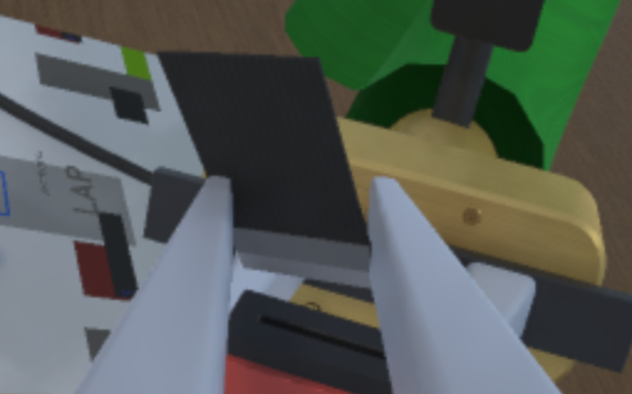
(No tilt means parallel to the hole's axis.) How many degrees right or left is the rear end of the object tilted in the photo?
18° left.

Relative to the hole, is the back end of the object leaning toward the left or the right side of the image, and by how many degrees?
Toward the left side, 18 degrees

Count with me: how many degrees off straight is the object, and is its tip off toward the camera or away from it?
11 degrees, away from the camera.

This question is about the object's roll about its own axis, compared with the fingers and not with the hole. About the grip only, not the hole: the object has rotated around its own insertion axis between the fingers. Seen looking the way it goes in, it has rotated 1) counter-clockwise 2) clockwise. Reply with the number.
2

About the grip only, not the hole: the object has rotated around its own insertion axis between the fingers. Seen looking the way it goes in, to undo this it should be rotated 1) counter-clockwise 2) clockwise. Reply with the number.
1

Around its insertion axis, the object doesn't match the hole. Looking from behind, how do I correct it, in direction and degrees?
Counter-clockwise by 4°

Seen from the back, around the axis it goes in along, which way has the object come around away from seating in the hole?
Clockwise

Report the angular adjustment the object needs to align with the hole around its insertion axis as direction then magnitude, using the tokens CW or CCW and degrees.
CCW 4

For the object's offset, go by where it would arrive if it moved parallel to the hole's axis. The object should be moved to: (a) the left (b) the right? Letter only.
b

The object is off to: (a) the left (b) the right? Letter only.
a

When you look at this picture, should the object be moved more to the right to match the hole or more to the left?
right
